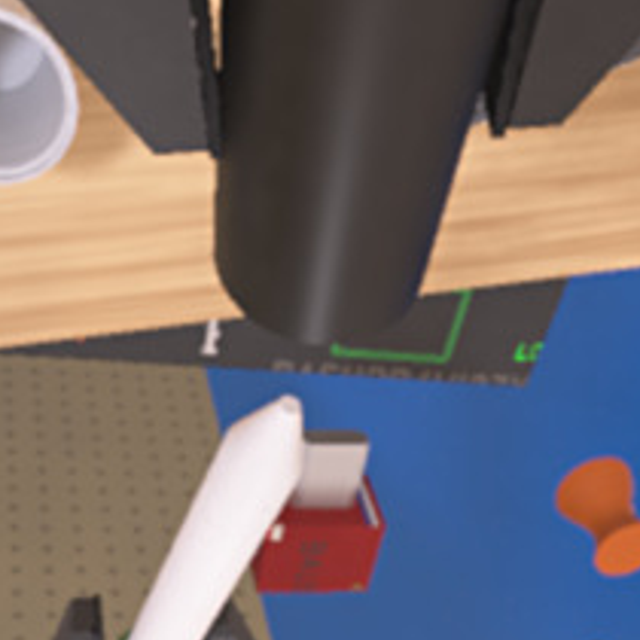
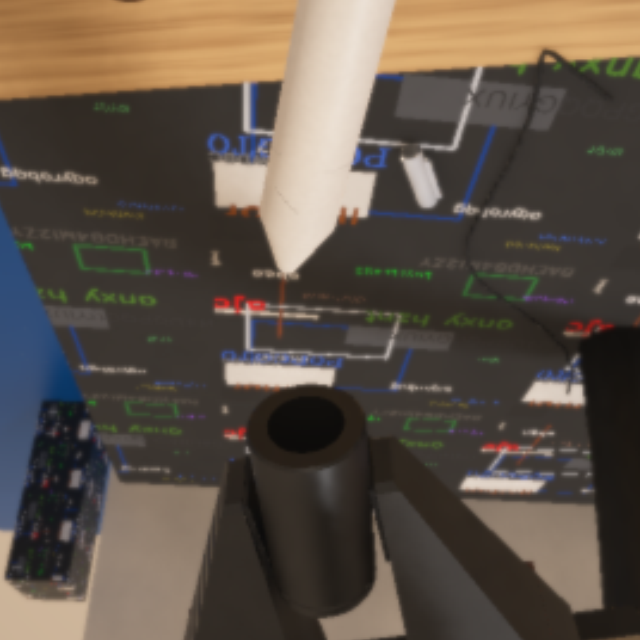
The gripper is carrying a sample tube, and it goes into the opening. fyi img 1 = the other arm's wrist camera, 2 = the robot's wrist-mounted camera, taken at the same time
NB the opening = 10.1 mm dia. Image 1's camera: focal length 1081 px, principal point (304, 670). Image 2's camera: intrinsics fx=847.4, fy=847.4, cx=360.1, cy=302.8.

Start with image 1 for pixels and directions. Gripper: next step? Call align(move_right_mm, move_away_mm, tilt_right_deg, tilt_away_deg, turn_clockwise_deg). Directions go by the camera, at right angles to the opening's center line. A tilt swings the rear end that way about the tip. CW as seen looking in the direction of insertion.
align(0.5, -2.4, 14, 10, 0)
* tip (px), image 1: (290, 405)
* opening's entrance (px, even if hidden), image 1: (319, 258)
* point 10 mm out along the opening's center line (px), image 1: (305, 341)
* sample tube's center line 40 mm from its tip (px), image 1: (181, 607)
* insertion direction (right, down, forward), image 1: [0.10, -0.33, -0.94]
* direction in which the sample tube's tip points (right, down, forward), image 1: [0.35, -0.43, -0.83]
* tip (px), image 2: (286, 266)
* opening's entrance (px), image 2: (305, 423)
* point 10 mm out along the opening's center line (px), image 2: (298, 366)
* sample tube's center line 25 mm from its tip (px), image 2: (330, 72)
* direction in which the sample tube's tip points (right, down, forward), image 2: [-0.22, 0.70, 0.68]
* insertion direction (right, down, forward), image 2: [0.05, 0.78, 0.62]
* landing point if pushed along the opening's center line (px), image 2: (305, 409)
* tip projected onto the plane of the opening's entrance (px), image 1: (316, 230)
